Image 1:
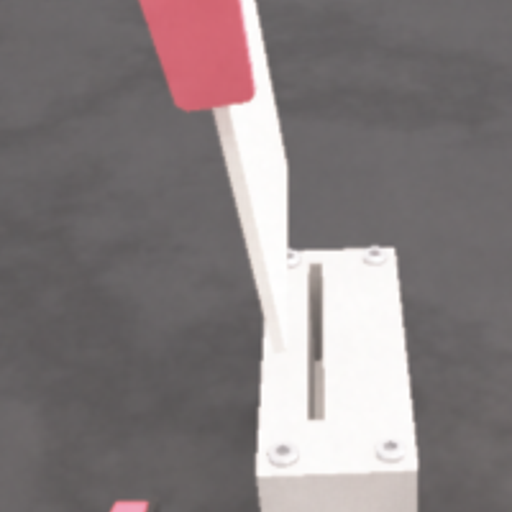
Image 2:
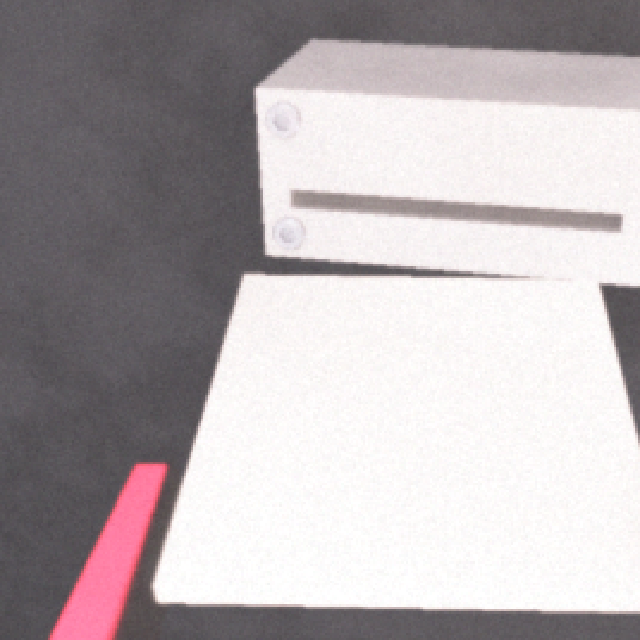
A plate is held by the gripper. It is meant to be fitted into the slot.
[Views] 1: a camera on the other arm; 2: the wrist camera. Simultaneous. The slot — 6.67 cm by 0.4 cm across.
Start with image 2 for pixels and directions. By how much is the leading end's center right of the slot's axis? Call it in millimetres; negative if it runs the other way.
-1
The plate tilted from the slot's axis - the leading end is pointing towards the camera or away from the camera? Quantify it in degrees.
2° towards
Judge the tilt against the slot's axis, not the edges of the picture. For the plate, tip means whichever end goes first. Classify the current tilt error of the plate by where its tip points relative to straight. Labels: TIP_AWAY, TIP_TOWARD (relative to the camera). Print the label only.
TIP_TOWARD
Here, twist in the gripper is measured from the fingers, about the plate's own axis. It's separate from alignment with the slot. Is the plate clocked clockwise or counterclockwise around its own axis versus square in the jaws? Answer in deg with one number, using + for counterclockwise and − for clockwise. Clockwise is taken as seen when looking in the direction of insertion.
0
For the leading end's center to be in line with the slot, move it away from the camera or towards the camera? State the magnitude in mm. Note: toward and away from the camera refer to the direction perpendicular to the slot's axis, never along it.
8 mm towards
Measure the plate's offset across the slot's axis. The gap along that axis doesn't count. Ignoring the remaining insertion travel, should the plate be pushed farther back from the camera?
No.
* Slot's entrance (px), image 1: [315, 334]
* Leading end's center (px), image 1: [280, 254]
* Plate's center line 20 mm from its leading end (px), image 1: [265, 181]
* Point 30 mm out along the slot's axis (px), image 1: [308, 223]
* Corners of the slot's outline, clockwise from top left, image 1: [307, 262], [322, 262], [325, 420], [307, 421]
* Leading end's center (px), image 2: [420, 284]
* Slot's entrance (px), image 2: [452, 211]
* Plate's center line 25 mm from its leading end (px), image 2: [418, 358]
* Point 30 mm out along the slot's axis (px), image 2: [430, 270]
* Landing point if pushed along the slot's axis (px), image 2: [436, 243]
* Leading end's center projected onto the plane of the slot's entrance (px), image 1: [287, 328]
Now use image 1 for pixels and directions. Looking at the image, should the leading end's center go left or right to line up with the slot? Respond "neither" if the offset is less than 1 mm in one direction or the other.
Right
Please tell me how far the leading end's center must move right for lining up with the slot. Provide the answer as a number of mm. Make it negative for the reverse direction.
7
